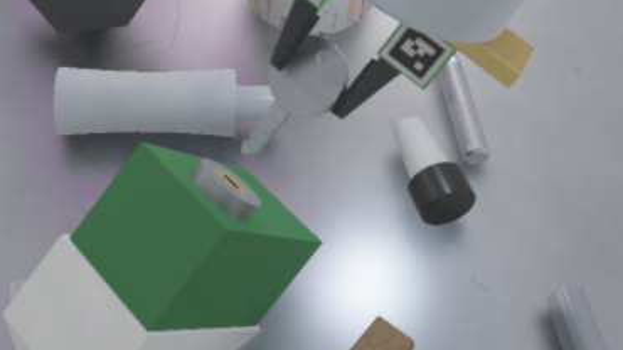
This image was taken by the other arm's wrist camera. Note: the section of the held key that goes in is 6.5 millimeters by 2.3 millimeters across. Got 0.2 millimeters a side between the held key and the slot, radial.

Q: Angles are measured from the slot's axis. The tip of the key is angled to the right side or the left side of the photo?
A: It is angled to the left side.
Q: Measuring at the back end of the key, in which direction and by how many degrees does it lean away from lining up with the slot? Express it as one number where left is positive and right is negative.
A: -2°
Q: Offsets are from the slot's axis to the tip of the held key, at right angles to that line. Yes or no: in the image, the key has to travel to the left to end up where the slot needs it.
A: No
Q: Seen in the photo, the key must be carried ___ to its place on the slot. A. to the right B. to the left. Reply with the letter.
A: A
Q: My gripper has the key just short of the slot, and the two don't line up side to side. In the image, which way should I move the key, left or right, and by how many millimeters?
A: Right, 2.2 mm
